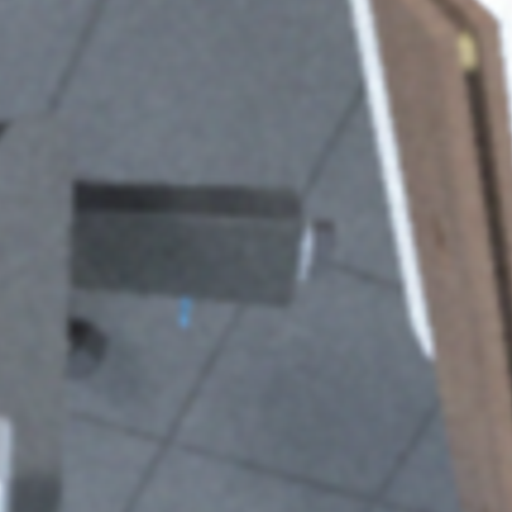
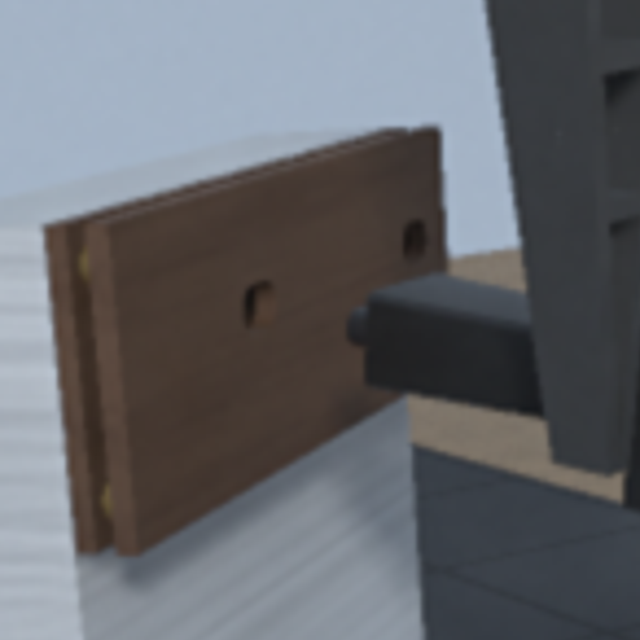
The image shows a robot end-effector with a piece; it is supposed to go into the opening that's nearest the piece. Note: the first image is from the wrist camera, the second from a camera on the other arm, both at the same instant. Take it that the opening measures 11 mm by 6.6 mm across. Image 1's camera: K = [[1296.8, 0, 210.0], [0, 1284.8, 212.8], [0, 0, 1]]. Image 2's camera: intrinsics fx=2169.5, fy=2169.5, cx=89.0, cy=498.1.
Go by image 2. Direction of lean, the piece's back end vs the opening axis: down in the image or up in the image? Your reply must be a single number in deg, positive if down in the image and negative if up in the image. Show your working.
Tip at (368, 323)
20 mm back along its center line: (499, 348)
If it were straight, that would be at (522, 320)
The difference has a component of 27.2 px down in the image
At about 8.24 px/mm, that's 27.2 / 8.24 = 3.3 mm
Its back end leans asin(3.3 / 20) = 9° that way, so its tip points up in the image
Answer: 9
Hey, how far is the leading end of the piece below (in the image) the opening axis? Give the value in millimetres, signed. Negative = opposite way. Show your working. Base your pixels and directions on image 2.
Tip at (368, 323), opening at (259, 307)
Gap along the axis ≈ 16.2 mm
Pushed straight in, it lands at (252, 324)
Its miss has a component of 17.4 px down in the image
Scale that way ≈ 7.66 px/mm
Offset = 17.4 / 7.66 = 2.3 mm
Answer: 2.3
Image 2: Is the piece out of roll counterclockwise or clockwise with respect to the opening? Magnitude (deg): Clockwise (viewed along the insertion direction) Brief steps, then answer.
Across its tip, its midline runs from (368, 342) to (369, 304)
Matched to the opening, that would run from (368, 342) to (369, 303)
So it's rolled about 2° counterclockwise
Answer: 2 degrees counterclockwise
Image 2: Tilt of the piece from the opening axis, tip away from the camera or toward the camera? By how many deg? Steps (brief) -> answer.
If it were straight, the piece would be seen about 69° from end-on
It's seen about 53° from end-on
Its back end leans 69 - 53 = 16° toward the camera, so its tip points away from the camera
Answer: 16 degrees away
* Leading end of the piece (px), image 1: (330, 249)
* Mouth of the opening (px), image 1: (440, 242)
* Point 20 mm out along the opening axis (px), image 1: (312, 278)
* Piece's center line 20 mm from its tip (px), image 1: (197, 241)
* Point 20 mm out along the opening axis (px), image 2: (404, 304)
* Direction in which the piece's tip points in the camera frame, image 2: [-0.70, -0.21, 0.68]
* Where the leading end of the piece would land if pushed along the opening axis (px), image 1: (434, 221)
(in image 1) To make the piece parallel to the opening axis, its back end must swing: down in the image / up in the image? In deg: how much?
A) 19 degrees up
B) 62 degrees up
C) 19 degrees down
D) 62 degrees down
C
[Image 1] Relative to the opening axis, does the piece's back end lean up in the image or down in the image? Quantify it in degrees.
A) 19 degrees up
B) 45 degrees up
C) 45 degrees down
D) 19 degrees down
A
